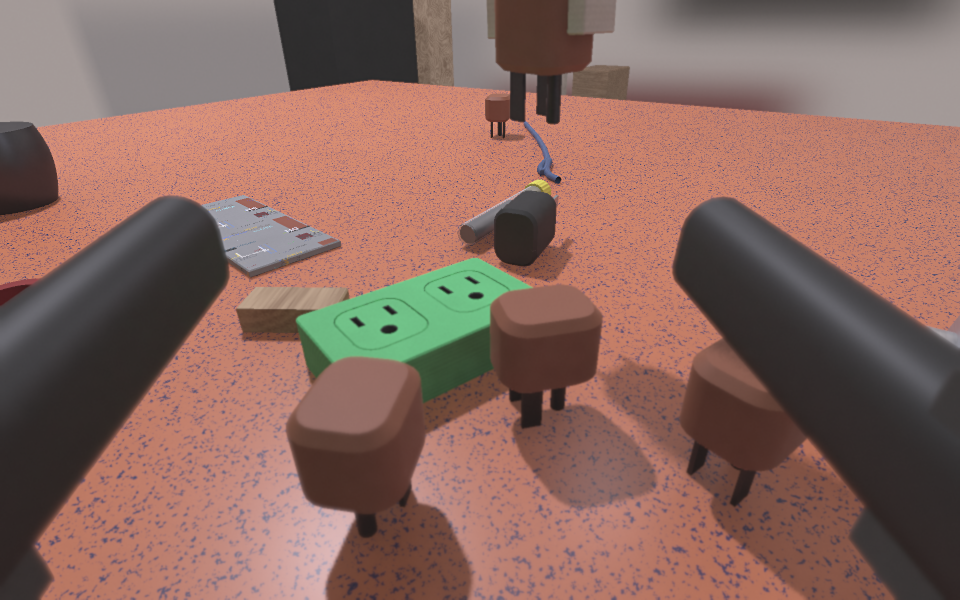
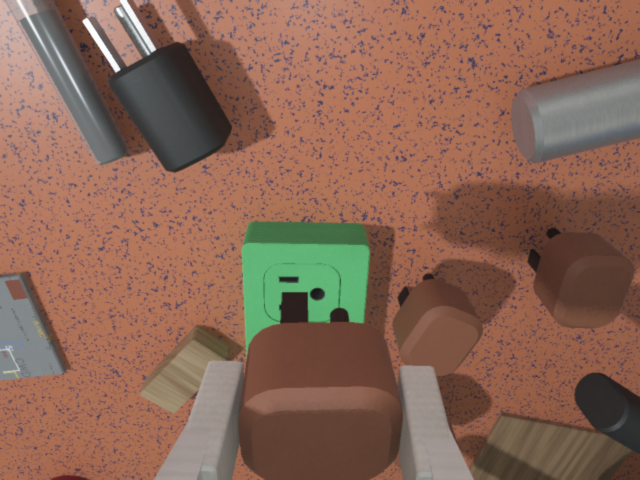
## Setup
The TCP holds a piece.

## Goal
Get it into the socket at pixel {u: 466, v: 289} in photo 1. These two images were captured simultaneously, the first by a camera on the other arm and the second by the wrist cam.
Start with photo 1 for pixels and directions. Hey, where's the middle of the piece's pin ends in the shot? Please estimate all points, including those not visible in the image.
(540, 120)
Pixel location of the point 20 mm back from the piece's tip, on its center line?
(542, 58)
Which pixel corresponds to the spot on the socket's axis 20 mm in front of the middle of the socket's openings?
(465, 241)
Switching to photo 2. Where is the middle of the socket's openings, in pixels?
(302, 294)
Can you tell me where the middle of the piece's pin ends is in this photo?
(315, 314)
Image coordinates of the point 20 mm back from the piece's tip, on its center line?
(318, 370)
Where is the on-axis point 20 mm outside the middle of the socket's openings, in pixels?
(301, 325)
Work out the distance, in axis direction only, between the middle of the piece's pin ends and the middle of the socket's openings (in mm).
59
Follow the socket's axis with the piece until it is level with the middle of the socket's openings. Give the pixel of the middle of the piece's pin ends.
(313, 218)
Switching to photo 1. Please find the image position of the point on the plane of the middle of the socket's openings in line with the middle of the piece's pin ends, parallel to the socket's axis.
(534, 269)
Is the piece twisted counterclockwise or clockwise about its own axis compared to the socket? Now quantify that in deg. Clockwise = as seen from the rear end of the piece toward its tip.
1 deg counterclockwise
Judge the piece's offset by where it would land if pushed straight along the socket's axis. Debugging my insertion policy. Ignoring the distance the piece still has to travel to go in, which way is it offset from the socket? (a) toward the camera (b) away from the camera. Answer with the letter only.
b
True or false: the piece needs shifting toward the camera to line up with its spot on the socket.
True
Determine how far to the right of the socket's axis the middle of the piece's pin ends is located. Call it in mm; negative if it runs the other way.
27
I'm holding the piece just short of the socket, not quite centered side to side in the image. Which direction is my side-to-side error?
Rightward.
